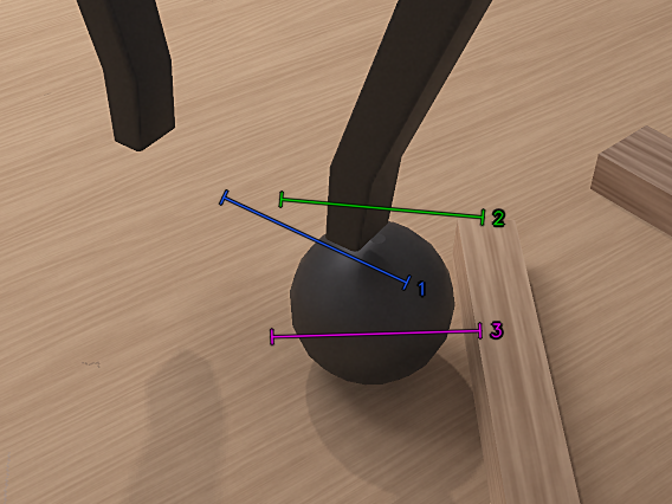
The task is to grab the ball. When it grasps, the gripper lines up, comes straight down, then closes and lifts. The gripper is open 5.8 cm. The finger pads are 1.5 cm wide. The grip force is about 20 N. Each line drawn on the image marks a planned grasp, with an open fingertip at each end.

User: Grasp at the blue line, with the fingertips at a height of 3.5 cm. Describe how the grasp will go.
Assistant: A finger hits the ball on the way in.
